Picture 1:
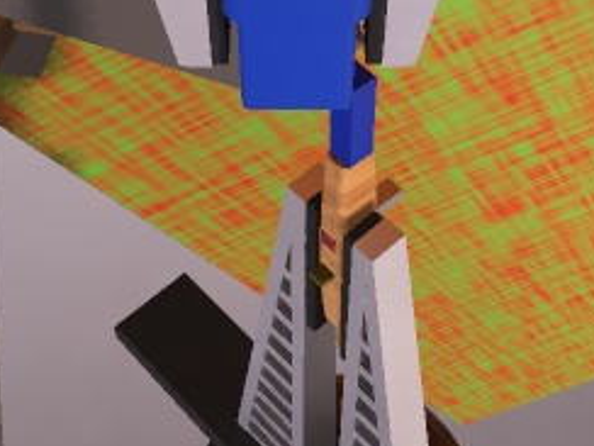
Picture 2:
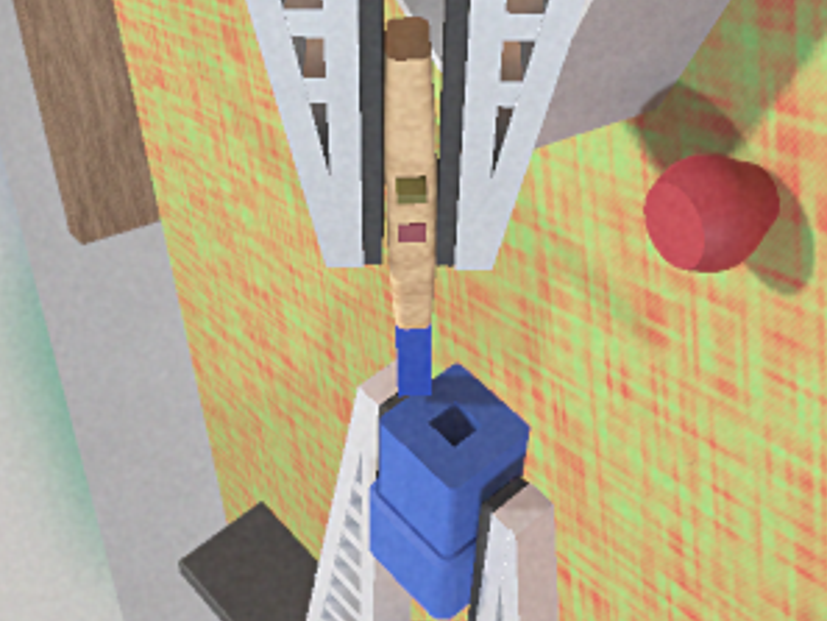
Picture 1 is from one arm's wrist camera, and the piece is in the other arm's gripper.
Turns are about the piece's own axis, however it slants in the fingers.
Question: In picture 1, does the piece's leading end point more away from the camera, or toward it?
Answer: Toward
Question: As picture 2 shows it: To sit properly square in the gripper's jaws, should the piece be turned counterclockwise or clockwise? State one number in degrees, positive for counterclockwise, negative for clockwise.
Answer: -2
